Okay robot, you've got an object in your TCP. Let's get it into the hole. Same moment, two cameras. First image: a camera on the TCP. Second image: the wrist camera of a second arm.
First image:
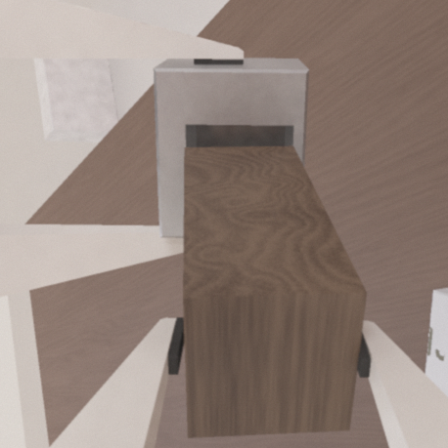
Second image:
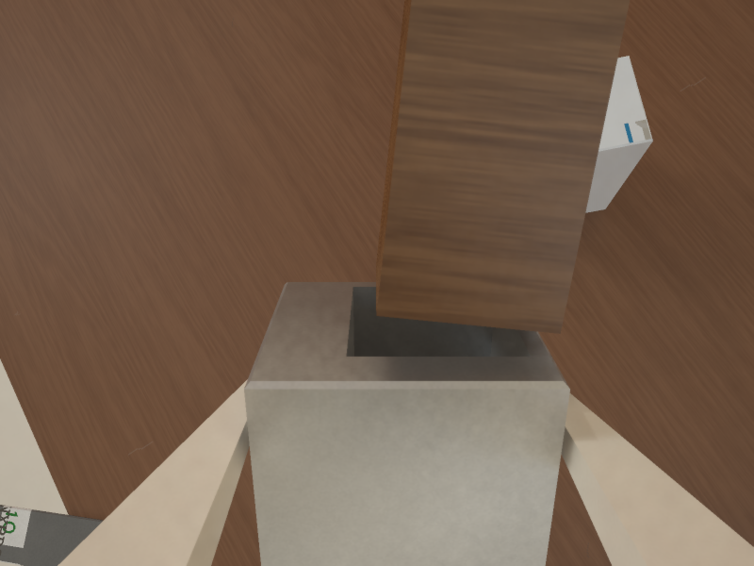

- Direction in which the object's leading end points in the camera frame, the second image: [-0.10, 0.95, 0.29]
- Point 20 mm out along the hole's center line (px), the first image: (238, 193)
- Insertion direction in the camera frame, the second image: [0.00, 0.93, 0.37]

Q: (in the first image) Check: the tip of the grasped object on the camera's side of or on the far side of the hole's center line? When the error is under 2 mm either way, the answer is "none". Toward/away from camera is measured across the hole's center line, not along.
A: Far side

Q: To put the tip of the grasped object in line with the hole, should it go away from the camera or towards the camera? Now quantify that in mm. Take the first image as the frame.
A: Towards, 5.9 mm

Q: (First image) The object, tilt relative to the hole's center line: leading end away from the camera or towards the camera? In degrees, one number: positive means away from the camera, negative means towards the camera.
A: -6
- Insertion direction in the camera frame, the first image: [0.01, -0.35, 0.94]
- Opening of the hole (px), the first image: (239, 177)
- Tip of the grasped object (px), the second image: (456, 296)
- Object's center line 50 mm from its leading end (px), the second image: (489, 74)
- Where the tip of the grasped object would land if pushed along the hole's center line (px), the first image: (238, 193)
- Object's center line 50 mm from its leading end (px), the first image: (251, 264)
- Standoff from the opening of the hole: 5.6 mm
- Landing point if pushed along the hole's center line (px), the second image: (455, 317)
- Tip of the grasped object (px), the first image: (238, 197)
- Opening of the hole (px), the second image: (430, 317)
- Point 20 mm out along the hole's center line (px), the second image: (433, 237)

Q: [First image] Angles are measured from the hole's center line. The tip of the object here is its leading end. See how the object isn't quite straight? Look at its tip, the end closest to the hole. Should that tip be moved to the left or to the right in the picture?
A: Right

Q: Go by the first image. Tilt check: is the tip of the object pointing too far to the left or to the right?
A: left

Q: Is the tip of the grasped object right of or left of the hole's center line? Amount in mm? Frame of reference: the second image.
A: Right, 5.9 mm

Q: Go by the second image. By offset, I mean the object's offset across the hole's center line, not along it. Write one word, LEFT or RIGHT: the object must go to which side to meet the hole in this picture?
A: LEFT
